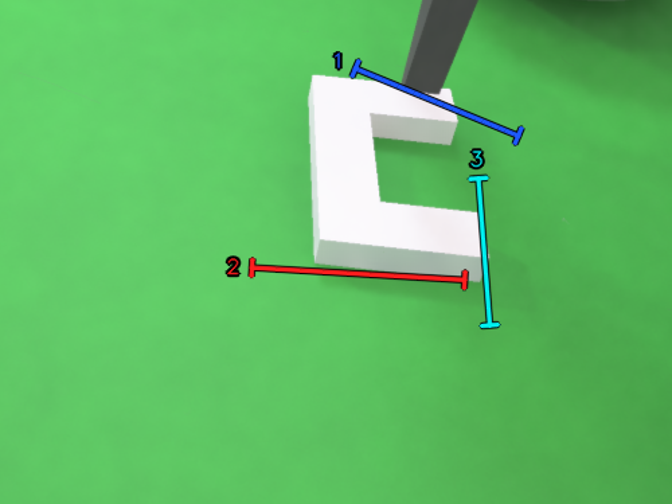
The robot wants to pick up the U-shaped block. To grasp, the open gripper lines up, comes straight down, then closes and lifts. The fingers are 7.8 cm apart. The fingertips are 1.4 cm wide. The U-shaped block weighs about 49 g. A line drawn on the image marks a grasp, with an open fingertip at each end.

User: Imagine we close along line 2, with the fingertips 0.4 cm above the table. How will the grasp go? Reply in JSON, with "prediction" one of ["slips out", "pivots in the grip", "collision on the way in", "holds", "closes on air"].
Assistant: {"prediction": "collision on the way in"}
